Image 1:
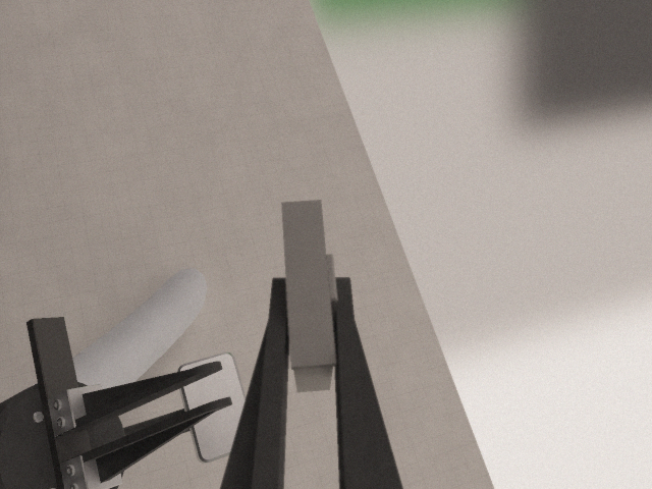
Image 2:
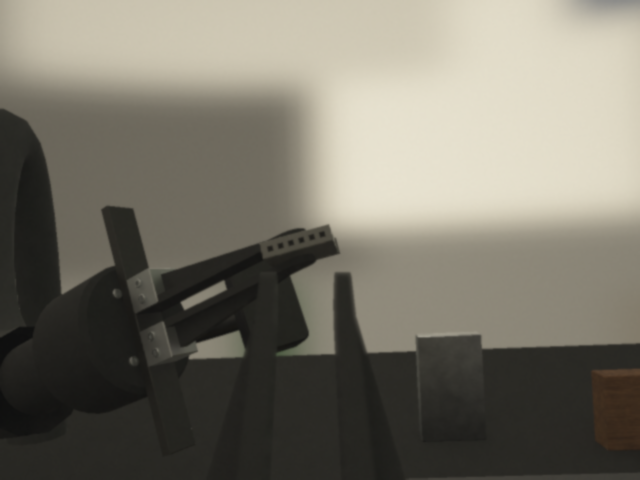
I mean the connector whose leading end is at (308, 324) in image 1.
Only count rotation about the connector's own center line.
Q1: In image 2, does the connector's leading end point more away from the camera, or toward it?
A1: toward
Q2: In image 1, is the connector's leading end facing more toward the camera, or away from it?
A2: away
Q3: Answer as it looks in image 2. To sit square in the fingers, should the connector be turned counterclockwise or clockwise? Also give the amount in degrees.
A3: counterclockwise, 4°
